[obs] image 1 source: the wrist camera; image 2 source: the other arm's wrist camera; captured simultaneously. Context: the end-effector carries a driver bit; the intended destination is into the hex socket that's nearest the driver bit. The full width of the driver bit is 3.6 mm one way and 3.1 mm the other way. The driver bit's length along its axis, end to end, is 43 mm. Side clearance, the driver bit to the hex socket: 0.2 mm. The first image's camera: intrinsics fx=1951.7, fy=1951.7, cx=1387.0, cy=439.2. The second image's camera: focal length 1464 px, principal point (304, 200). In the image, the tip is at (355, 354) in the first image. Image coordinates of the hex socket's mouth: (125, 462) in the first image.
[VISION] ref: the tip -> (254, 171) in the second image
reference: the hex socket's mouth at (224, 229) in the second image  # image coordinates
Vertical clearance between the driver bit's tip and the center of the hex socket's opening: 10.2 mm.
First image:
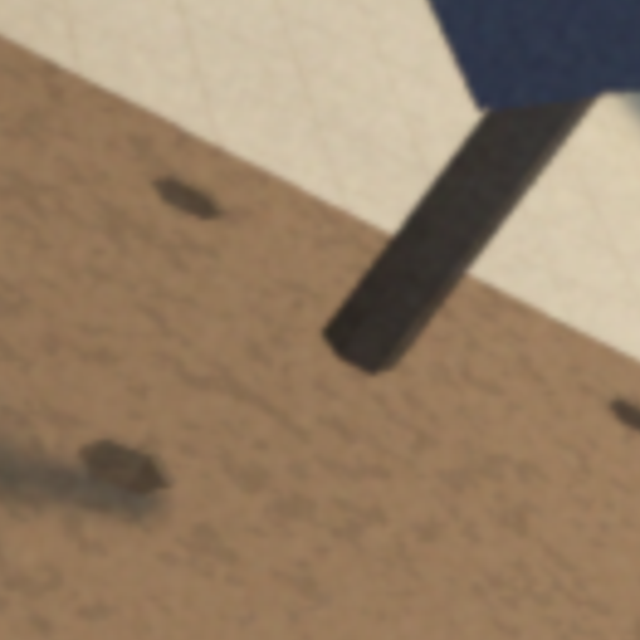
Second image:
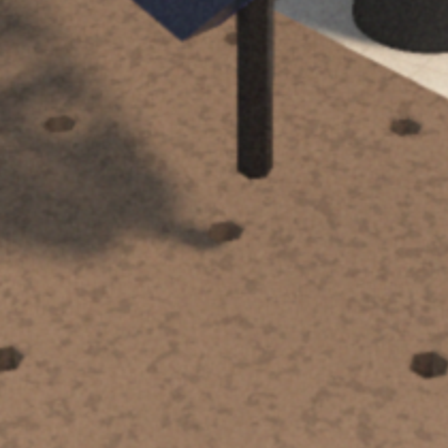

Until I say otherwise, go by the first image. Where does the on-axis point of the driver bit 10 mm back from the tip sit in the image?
(475, 193)
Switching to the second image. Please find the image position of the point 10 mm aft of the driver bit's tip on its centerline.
(255, 85)
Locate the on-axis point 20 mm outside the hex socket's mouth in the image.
(217, 68)
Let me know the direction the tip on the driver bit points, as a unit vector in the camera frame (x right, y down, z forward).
[-0.02, 0.81, 0.58]
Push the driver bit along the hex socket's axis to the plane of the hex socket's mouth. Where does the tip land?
(257, 251)
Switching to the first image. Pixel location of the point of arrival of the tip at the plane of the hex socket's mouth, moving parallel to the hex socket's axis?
(237, 508)
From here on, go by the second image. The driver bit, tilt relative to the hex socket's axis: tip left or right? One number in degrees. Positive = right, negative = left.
-1
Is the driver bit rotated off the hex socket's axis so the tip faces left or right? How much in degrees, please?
Left, 1°
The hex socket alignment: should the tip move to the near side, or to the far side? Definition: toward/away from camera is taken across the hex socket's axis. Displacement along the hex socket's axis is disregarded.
Far side
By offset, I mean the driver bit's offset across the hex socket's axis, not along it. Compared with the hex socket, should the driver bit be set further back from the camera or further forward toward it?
Further back
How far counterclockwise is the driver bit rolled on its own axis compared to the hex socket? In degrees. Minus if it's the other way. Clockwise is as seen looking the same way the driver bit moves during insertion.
-2
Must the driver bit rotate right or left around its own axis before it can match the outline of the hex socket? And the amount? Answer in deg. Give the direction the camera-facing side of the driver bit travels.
Right, 2°
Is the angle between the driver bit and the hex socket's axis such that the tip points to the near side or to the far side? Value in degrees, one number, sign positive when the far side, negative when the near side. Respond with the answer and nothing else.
-1
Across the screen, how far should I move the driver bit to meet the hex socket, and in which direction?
3 mm to the left
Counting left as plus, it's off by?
-3 mm
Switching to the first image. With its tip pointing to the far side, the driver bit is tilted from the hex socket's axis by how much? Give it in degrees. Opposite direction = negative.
-2
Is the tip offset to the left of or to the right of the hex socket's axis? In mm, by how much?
Right, 5 mm
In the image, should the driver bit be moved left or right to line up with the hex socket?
Left
